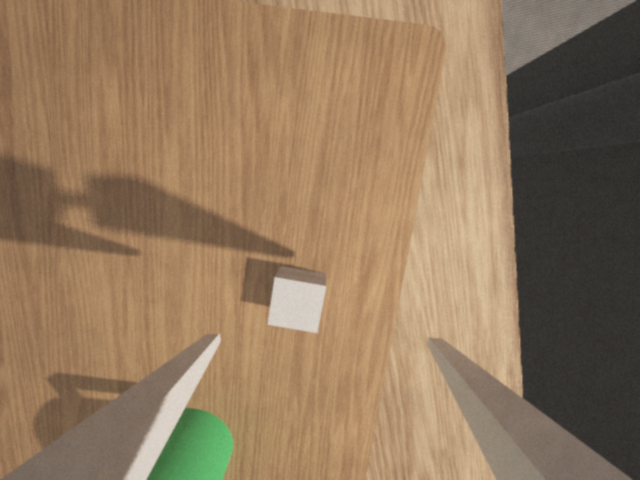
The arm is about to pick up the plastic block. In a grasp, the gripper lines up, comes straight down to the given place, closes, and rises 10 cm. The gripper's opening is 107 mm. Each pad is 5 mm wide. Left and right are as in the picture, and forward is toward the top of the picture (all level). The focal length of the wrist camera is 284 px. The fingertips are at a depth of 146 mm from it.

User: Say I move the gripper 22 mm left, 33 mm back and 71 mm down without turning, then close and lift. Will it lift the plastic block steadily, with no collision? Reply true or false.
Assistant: false

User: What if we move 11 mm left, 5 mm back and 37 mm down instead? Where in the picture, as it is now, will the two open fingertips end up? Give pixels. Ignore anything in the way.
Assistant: (224, 313) and (389, 316)

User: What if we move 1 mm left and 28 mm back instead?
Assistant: (221, 384) and (421, 388)

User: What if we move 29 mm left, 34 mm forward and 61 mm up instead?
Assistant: (32, 345) and (410, 352)

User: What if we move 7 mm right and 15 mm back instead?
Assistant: (236, 363) and (439, 367)
